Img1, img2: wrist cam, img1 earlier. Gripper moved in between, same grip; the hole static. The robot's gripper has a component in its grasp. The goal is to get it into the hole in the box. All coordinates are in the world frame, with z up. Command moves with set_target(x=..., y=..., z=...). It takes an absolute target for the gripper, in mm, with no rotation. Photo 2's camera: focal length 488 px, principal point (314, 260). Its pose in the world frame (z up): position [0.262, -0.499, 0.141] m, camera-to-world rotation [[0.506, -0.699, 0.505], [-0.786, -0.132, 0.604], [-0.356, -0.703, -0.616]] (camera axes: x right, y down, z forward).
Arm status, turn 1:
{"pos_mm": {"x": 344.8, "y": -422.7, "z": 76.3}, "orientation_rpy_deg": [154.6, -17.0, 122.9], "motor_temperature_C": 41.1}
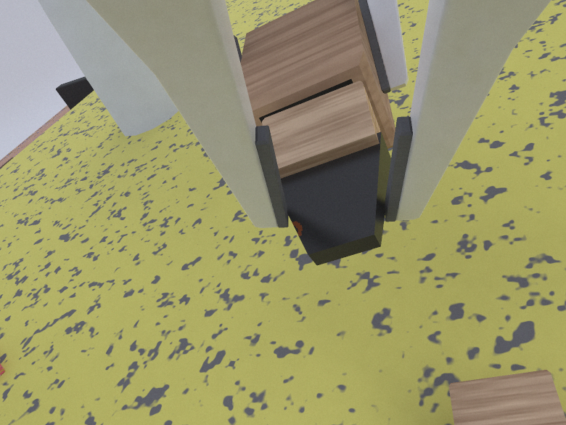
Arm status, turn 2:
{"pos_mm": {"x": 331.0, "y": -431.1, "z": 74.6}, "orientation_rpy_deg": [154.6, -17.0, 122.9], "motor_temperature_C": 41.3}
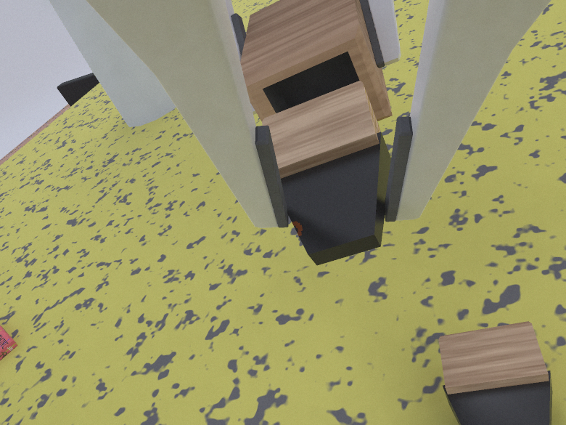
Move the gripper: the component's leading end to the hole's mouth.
set_target(x=348.3, y=-417.4, z=73.2)
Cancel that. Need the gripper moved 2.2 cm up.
set_target(x=331.0, y=-431.1, z=96.6)
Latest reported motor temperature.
41.3 C
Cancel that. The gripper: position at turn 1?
{"x": 344.8, "y": -422.7, "z": 76.3}
